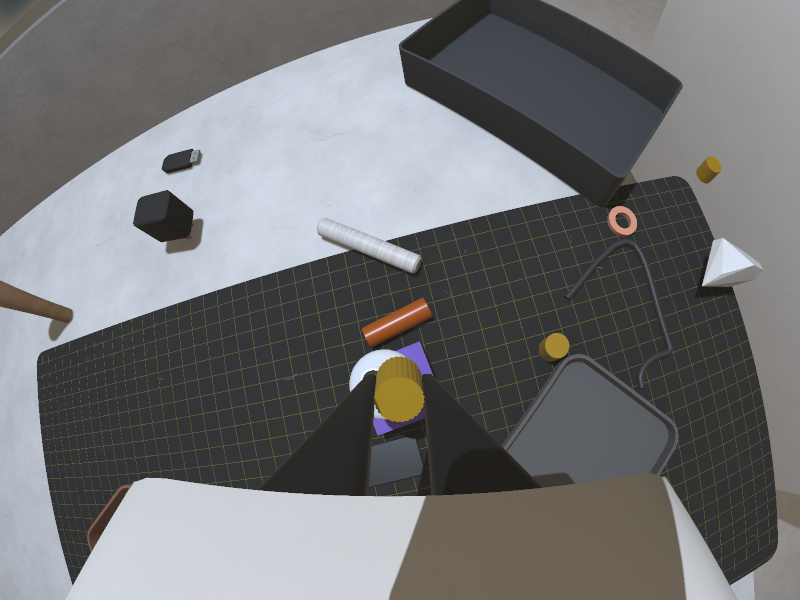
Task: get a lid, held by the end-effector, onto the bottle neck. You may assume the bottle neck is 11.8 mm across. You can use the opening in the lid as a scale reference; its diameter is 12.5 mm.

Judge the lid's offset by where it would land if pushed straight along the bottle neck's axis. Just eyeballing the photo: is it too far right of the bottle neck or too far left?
It's too far right.
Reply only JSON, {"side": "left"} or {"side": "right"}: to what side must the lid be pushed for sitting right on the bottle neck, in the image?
{"side": "left"}
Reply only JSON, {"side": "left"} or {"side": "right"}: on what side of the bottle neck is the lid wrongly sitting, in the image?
{"side": "right"}
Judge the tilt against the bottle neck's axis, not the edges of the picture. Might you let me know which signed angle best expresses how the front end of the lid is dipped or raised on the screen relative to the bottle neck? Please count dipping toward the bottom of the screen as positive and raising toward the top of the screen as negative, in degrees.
-26°
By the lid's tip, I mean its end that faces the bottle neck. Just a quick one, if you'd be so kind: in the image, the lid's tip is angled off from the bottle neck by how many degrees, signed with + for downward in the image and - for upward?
-26°
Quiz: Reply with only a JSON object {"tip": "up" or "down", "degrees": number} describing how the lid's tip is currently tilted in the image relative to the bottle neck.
{"tip": "up", "degrees": 26}
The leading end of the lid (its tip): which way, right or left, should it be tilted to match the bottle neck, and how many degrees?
Right, 6°
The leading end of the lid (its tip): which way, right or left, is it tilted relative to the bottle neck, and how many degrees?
Left, 6°
